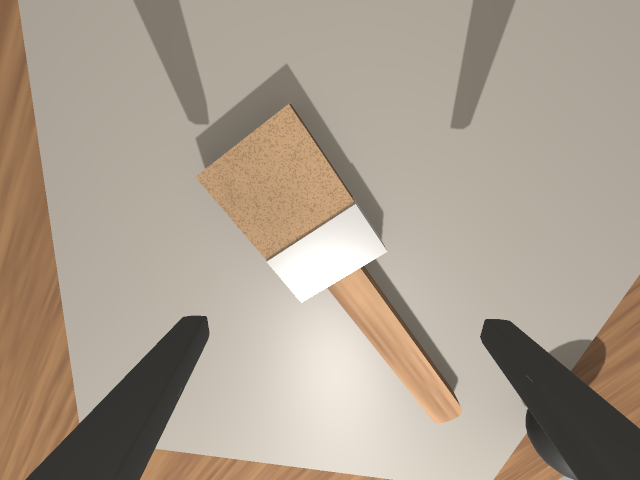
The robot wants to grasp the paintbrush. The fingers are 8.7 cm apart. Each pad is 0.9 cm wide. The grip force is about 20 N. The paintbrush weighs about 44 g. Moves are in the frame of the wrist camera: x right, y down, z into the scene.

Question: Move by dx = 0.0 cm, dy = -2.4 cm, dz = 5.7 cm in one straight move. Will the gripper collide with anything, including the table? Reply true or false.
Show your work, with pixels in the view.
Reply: Path of the gripper's tip: (345, 327) to (335, 246)
Height above the table: 5.4 cm to -0.9 cm
After 5.5 cm, a finger hits the table at (427, 248).
Answer: true

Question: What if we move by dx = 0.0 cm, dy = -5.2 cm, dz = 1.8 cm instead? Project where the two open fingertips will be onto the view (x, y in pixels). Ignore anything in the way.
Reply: (226, 172) and (456, 176)

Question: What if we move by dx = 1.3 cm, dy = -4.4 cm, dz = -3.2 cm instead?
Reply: (215, 158) and (623, 164)
